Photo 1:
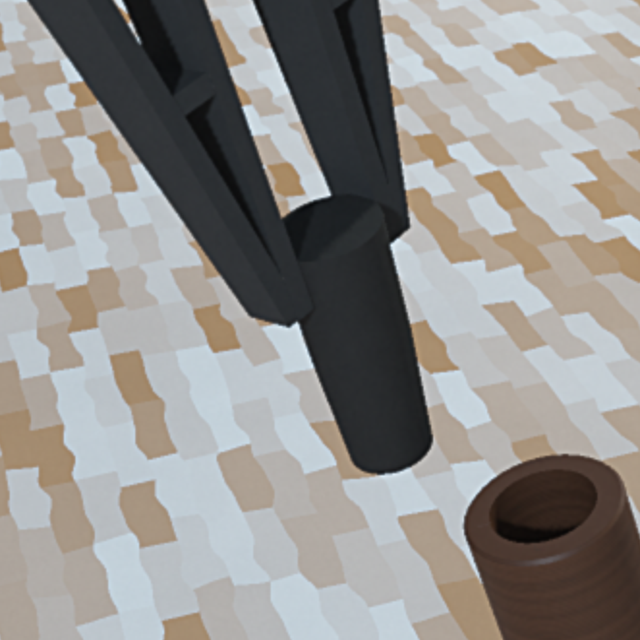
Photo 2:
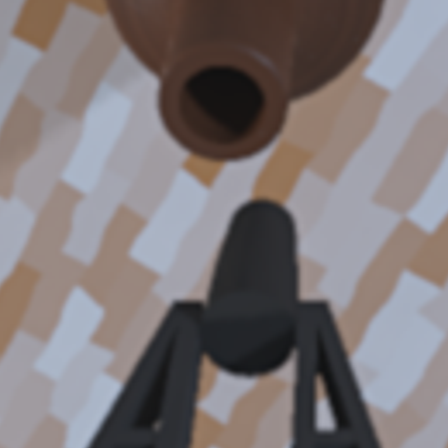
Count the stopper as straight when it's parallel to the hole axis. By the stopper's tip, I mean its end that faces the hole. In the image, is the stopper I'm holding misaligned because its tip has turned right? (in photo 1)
No
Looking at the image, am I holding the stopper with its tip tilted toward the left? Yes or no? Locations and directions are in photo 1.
Yes
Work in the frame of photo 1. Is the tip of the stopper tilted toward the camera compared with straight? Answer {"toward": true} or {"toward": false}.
{"toward": false}
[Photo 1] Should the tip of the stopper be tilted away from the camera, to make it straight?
No
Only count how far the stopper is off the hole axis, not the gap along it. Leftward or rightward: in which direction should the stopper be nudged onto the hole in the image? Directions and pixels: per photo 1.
Rightward
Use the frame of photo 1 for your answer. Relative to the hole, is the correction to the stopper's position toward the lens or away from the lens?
Toward the lens
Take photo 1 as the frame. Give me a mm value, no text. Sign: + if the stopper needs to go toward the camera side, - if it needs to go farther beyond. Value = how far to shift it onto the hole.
9.0
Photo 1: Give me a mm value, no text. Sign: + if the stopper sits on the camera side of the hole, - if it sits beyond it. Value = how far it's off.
-9.0
